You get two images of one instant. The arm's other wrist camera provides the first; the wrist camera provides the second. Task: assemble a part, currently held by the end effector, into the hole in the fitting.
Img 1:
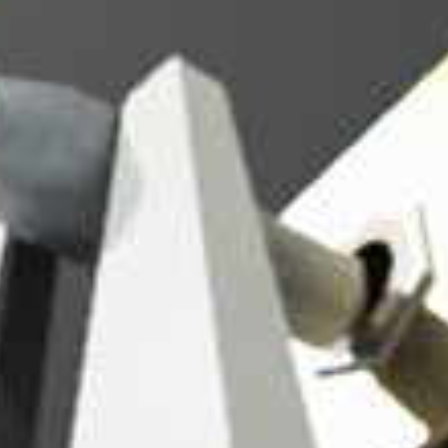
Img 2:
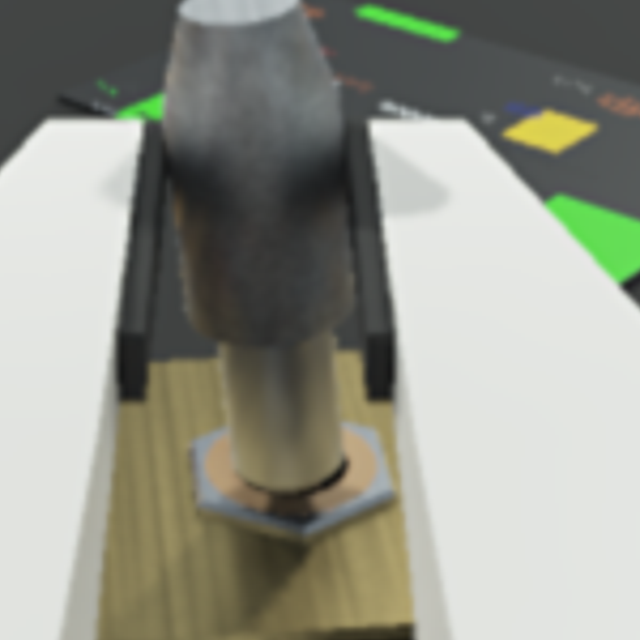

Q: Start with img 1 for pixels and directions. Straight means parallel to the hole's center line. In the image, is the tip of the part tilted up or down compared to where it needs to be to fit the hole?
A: up
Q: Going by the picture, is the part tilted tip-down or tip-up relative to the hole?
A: tip-up
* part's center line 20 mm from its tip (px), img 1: (143,209)
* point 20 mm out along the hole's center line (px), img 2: (293,226)
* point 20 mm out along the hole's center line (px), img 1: (177,173)
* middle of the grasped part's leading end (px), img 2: (289,470)
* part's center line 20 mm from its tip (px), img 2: (263,227)
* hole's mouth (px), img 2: (291,463)
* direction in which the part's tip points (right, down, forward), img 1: [0.83, 0.48, 0.27]
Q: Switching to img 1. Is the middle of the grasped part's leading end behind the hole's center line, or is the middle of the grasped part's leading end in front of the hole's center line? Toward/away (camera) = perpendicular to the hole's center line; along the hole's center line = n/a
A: in front
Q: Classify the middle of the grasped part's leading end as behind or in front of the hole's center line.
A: in front
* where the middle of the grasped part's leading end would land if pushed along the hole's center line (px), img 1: (360,317)
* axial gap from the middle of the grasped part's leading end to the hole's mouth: 1.7 mm
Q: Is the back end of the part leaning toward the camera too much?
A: No
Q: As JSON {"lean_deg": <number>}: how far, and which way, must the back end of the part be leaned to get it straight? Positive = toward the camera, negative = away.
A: {"lean_deg": 4}
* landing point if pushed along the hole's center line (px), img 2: (289,489)
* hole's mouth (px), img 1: (360,285)
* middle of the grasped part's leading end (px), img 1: (345,308)
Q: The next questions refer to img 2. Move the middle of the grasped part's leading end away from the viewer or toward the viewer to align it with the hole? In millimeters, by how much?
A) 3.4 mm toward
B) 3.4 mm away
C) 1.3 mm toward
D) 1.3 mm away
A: B
